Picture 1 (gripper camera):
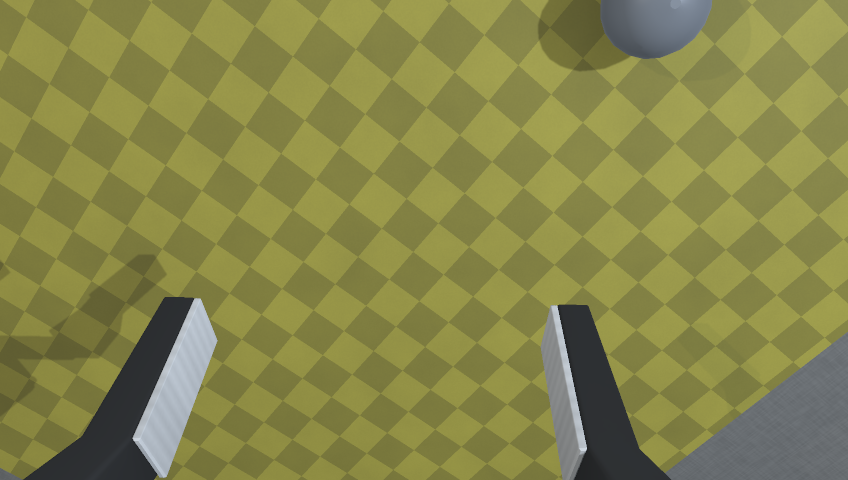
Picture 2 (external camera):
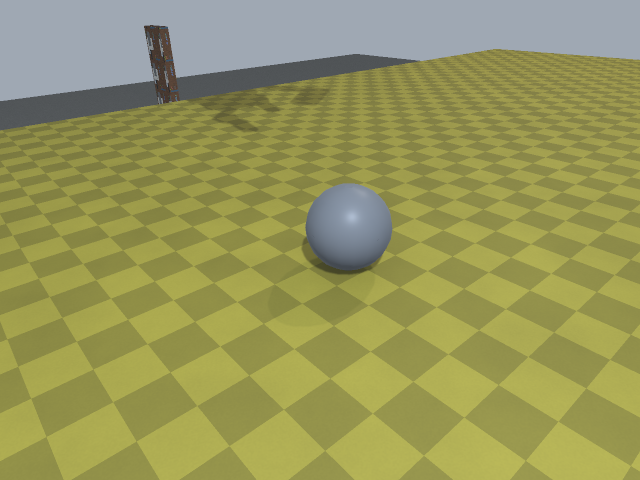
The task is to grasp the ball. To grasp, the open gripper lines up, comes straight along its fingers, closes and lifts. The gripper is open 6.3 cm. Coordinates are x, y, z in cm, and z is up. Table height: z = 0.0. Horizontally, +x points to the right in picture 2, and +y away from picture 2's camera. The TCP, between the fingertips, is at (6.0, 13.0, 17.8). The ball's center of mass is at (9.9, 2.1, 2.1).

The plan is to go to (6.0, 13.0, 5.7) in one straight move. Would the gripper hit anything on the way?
No
